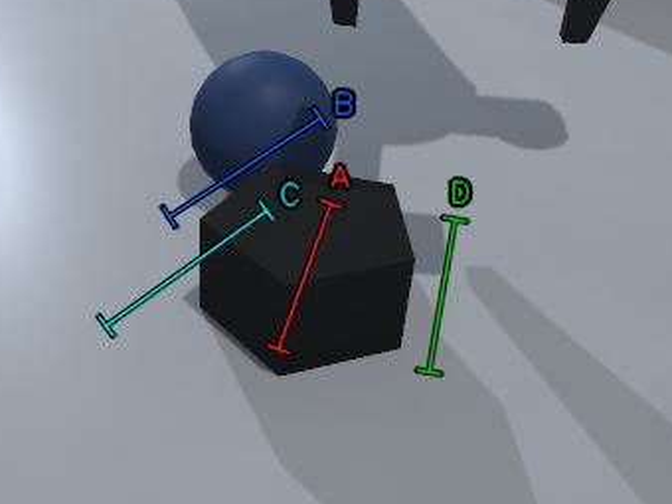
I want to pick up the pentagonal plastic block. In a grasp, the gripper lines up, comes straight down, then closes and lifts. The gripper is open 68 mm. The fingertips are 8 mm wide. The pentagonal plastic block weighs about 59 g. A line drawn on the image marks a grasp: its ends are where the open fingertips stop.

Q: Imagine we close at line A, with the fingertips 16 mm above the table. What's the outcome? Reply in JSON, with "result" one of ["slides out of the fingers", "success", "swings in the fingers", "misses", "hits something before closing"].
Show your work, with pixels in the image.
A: Open fingertips: (278, 349) and (330, 203)
Way in: clear.
The fingers overlap it by 14 mm from their tips.
Width at the pads: 54 mm
Once gripped, the pads press on it head-on.
Weight: about 59 g
Center of mass: (309, 264), 4 mm horizontally from the middle of where it's gripped
The pads can hold that.
Answer: {"result": "success"}
